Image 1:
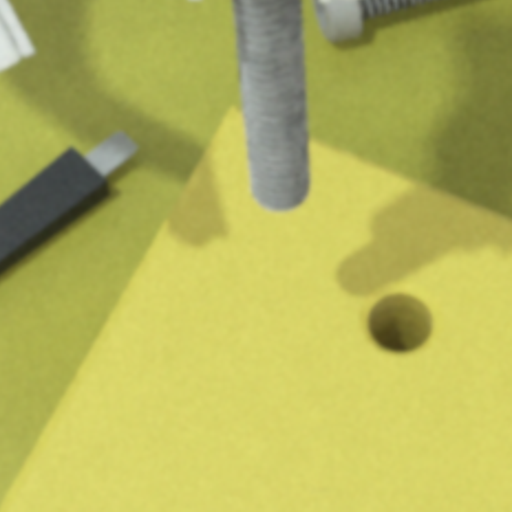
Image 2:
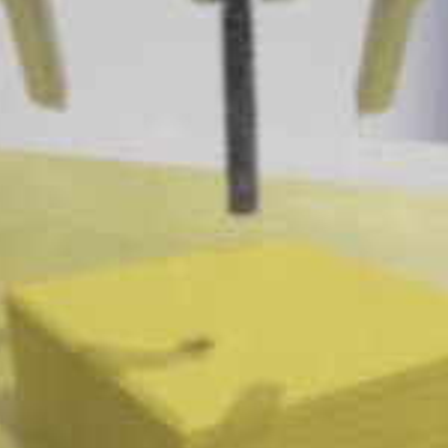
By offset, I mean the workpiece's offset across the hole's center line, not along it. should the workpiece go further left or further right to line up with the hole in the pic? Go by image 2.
further left

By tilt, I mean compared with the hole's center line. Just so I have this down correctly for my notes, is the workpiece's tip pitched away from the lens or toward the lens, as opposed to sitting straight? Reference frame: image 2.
Away

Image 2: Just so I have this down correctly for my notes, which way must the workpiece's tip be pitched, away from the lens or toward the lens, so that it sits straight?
Toward

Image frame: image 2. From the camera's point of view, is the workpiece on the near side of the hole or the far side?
The near side.
